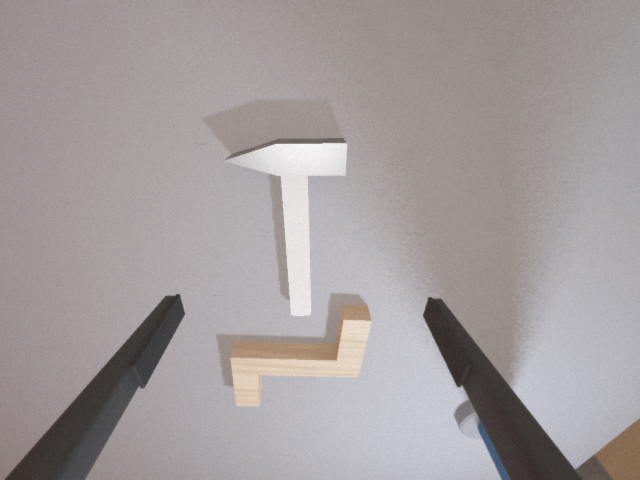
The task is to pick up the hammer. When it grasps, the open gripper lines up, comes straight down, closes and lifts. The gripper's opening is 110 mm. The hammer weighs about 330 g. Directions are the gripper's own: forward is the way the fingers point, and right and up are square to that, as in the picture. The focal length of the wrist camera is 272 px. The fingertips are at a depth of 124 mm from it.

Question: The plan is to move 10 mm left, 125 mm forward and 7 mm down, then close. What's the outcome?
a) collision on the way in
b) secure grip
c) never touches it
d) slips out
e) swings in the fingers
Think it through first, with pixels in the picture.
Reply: Open fingertips: (231, 208) and (359, 211)
Their height above the table: 10 mm
Way in: clear.
The fingers overlap it by 8 mm from their tips.
Width at the pads: 20 mm
Once gripped, the pads press on it head-on.
Weight: about 330 g
Center of mass: (298, 167), 37 mm horizontally from the middle of where it's gripped
The pads can hold that.
Answer: b

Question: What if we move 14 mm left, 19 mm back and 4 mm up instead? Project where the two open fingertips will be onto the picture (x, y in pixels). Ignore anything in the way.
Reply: (120, 331) and (410, 332)

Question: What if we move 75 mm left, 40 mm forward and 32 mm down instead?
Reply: (96, 296) and (274, 298)

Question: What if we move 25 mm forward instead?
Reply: (202, 270) and (408, 273)

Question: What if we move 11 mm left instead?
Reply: (156, 303) and (401, 306)
